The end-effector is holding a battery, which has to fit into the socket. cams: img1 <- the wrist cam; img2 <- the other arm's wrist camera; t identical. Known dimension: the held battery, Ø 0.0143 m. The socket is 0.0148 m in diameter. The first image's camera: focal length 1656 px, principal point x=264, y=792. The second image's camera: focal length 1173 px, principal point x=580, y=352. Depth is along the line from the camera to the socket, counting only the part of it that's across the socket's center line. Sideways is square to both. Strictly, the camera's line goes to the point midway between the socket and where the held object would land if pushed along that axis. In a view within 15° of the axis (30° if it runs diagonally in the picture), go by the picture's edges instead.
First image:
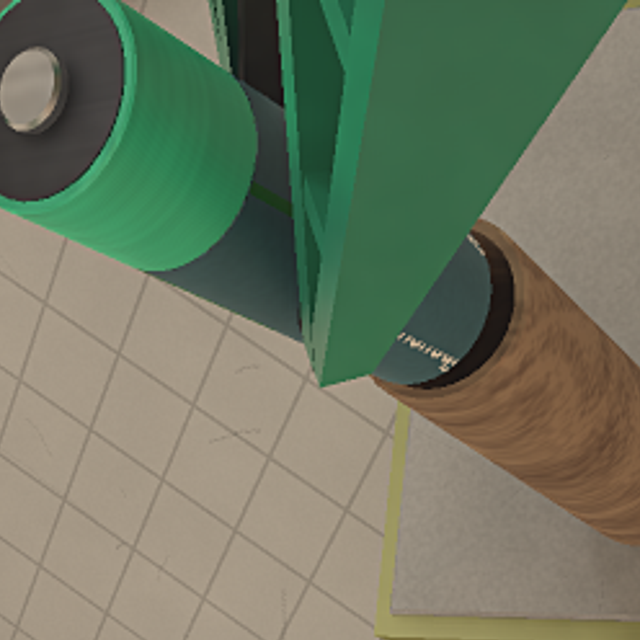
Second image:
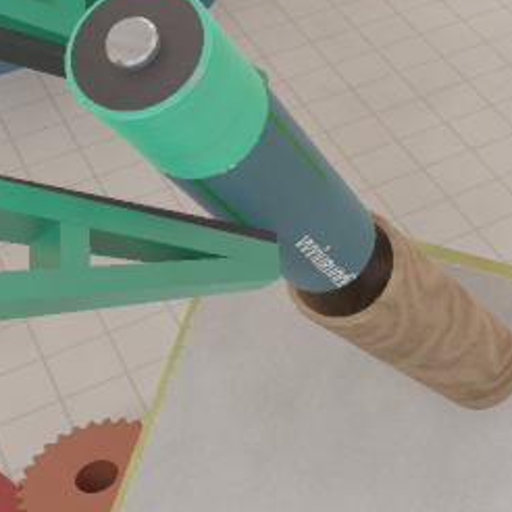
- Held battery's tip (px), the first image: x=417, y=302
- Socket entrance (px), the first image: x=437, y=308
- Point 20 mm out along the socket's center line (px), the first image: x=337, y=226
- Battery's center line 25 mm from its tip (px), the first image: x=261, y=216
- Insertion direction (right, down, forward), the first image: [0.49, 0.07, 0.87]
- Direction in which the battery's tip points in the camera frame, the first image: [0.54, 0.01, 0.84]
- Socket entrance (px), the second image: x=342, y=265
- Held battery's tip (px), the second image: x=323, y=241
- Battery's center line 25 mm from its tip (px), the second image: x=247, y=162
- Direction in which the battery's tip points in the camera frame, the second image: [0.13, 0.27, 0.95]
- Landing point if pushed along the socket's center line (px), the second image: x=341, y=254
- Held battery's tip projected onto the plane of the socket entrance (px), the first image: x=443, y=322
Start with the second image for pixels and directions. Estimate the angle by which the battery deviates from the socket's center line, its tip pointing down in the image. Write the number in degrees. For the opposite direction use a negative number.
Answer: 3
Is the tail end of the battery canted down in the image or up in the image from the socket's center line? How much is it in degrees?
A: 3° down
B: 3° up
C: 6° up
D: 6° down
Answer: B
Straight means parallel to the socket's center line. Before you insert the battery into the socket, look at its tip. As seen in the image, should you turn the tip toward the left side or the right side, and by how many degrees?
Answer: The right side, 4 degrees
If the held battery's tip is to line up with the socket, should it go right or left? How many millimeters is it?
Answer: 0.3 mm right
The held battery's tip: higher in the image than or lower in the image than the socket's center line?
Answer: Higher
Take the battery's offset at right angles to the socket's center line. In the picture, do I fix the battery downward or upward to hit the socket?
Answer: Fix it downward in the picture.
